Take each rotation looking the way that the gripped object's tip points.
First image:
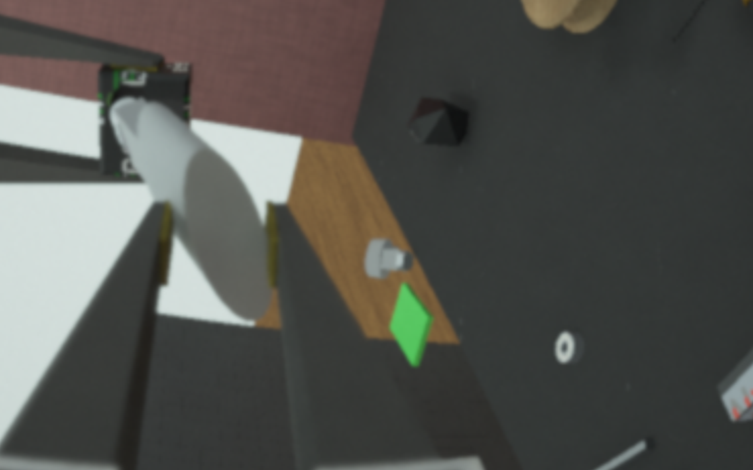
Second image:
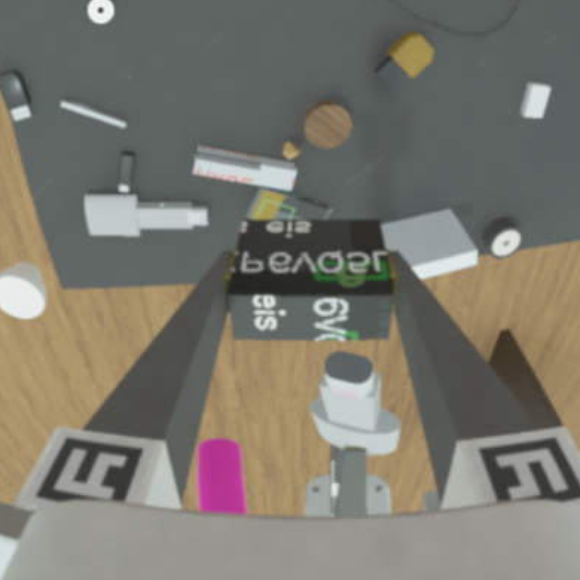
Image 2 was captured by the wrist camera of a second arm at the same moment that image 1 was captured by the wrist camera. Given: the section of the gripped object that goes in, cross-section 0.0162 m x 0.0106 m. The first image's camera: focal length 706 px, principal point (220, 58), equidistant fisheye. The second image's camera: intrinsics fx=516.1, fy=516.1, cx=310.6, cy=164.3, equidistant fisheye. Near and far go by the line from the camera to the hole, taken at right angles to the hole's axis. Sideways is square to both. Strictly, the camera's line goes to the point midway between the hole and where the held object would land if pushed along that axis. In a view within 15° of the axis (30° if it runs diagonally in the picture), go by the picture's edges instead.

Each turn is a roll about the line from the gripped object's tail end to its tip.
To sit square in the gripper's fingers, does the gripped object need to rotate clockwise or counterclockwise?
clockwise
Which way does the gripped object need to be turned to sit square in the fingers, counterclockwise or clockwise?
clockwise
